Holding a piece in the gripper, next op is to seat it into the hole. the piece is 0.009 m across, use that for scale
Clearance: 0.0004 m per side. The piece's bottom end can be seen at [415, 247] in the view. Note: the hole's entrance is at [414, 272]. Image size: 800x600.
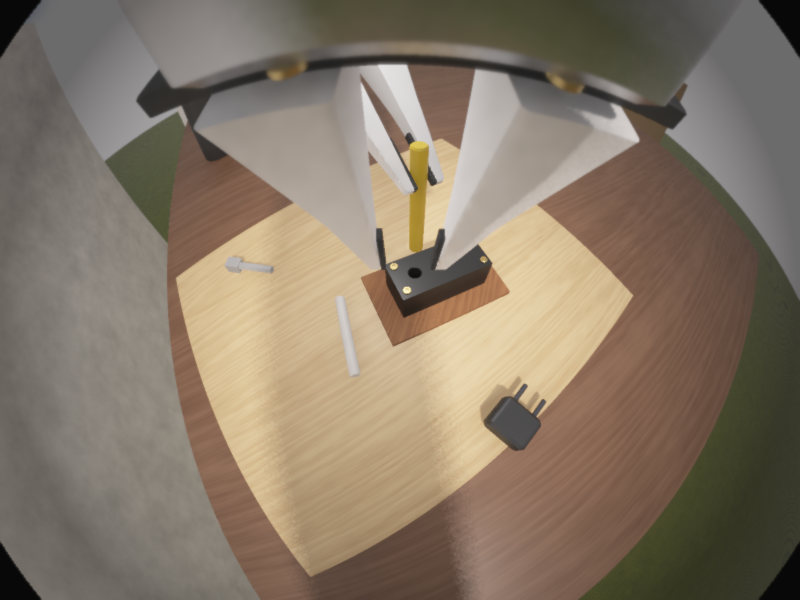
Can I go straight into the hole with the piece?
Yes. It's lined up and straight, so slide it straight in.
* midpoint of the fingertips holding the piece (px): [425, 187]
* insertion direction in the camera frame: [0.02, 0.48, 0.88]
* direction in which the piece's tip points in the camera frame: [0.02, 0.48, 0.88]
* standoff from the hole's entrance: 29.1 mm
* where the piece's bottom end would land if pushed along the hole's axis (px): [414, 272]
